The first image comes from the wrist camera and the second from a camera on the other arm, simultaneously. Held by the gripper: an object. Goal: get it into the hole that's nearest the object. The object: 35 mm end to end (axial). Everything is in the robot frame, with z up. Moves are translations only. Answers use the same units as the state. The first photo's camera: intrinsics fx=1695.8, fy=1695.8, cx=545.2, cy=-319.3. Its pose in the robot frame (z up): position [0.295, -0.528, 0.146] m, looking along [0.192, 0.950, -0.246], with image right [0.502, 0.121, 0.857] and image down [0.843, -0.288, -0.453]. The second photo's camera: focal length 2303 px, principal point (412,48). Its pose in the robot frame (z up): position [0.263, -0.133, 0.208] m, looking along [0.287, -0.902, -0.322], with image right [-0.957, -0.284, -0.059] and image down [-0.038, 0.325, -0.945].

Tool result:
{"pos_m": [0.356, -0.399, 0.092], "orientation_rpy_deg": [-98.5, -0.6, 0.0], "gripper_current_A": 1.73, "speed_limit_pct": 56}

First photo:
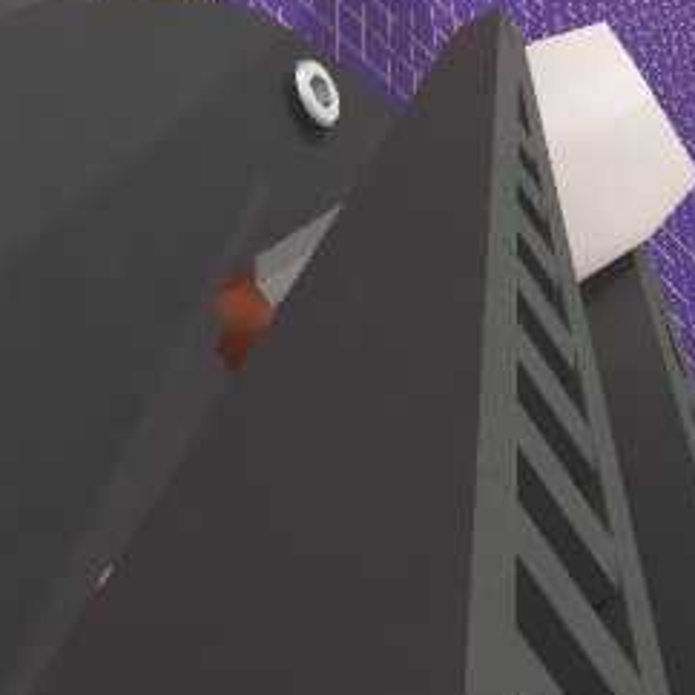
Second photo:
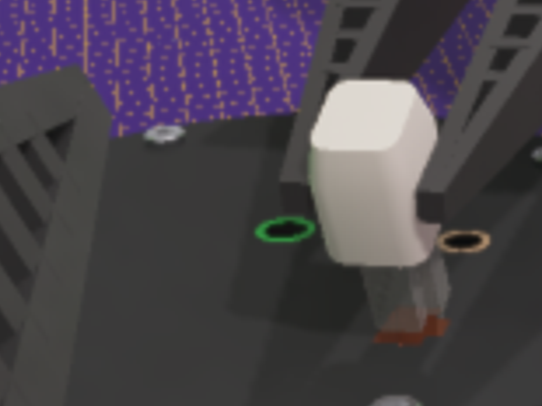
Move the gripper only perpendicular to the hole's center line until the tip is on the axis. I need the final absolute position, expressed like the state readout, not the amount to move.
[0.356, -0.398, 0.092]
